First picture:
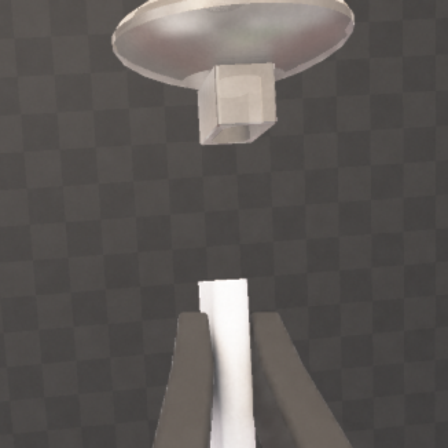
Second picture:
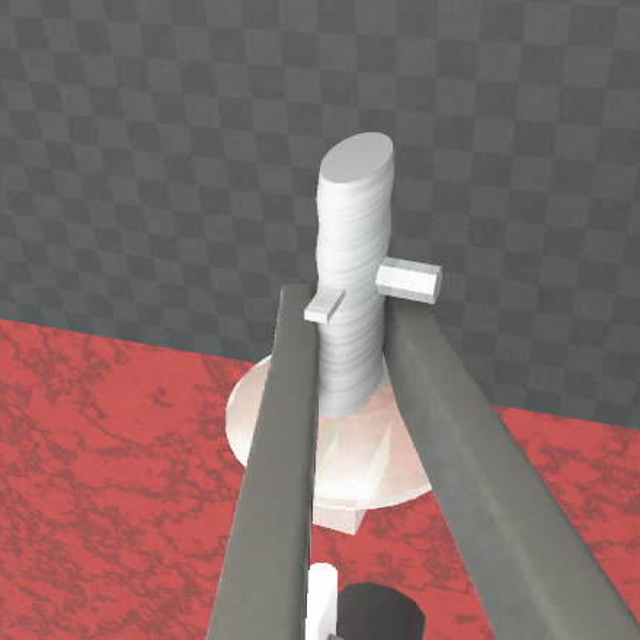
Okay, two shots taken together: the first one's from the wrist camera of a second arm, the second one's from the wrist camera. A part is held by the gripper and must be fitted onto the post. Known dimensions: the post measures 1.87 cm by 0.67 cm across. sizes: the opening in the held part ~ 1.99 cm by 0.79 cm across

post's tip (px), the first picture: (221, 280)
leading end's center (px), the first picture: (236, 134)
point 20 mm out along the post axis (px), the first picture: (216, 174)
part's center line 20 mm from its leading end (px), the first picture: (230, 29)
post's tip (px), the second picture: (313, 595)
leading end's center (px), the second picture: (346, 489)
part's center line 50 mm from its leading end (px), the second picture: (353, 269)
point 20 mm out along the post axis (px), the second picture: (314, 526)
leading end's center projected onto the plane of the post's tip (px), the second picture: (343, 587)
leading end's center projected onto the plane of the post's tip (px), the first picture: (243, 279)
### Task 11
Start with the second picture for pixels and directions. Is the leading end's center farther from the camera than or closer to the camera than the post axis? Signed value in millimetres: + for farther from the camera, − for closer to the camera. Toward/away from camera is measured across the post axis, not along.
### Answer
2
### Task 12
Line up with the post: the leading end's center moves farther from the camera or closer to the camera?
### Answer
closer
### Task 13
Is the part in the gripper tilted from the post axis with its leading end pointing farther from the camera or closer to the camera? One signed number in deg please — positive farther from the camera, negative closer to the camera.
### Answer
0
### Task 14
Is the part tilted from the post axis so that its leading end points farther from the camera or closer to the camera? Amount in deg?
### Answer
0°
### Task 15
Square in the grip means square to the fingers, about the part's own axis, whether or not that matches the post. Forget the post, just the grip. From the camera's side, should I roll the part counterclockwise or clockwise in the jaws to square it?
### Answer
counterclockwise
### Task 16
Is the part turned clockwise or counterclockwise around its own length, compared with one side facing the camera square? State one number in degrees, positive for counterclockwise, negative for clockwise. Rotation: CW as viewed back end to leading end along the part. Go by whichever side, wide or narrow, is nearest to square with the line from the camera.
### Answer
-17
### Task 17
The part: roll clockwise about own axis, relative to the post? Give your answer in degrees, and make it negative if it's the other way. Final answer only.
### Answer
2
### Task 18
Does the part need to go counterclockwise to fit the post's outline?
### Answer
Yes
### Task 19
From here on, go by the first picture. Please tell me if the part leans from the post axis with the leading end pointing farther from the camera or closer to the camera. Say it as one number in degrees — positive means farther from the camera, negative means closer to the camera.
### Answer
0
